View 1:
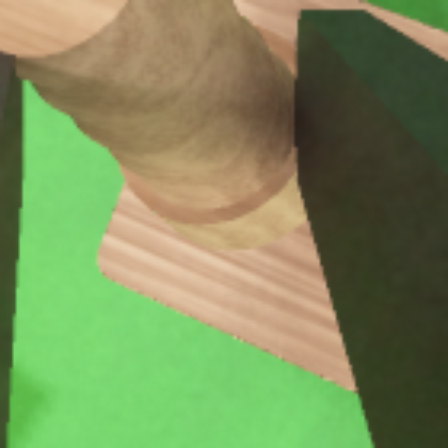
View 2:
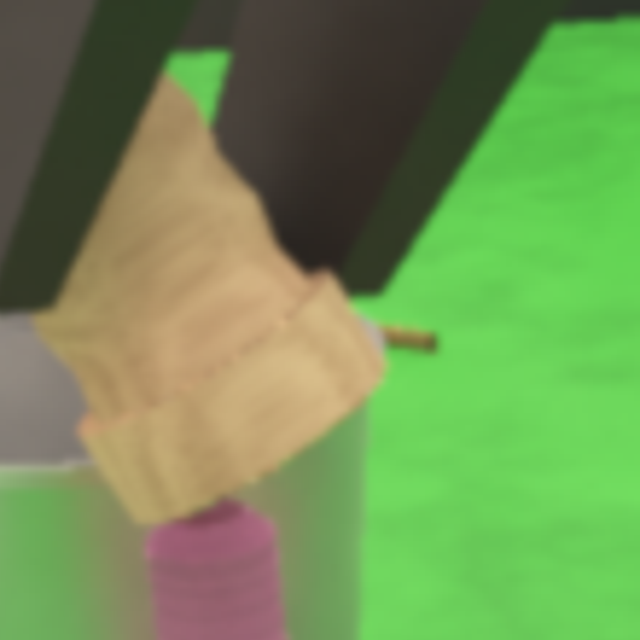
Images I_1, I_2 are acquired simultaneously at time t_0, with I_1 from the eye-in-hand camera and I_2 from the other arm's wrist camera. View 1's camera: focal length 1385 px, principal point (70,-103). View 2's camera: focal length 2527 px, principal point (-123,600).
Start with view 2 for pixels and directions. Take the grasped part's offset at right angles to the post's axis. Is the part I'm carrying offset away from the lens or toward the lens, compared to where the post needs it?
It's offset toward the lens.
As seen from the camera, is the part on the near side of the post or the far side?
near
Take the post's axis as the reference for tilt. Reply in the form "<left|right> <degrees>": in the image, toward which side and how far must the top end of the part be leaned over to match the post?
right 26
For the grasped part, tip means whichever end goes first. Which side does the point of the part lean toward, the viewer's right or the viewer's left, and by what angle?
The viewer's right, 26°
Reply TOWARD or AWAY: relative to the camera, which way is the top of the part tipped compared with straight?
AWAY
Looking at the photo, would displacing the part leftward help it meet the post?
Yes
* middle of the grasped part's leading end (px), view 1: (242,149)
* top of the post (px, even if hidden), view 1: (228,109)
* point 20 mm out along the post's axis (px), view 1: (198,108)
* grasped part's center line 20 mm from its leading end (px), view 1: (163,70)
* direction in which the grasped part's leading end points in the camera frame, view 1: [0.46, 0.50, 0.73]
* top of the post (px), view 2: (207,511)
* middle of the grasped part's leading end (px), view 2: (260,443)
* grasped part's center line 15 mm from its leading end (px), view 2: (150,272)
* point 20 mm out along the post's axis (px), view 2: (178,253)
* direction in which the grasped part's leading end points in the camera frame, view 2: [0.55, 0.82, 0.16]
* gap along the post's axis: 5.4 mm
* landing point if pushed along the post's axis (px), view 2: (267,512)
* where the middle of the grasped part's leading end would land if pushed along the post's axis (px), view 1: (249,148)
